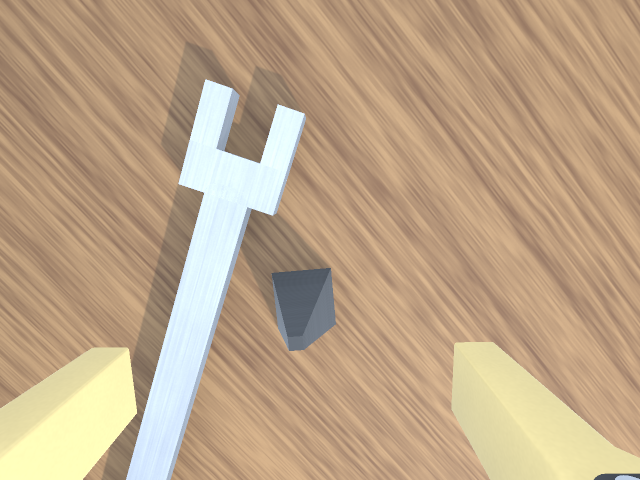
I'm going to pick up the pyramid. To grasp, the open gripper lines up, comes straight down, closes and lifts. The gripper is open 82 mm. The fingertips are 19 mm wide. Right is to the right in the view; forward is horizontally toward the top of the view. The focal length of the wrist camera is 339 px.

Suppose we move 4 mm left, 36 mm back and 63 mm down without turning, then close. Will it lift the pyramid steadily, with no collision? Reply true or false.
false
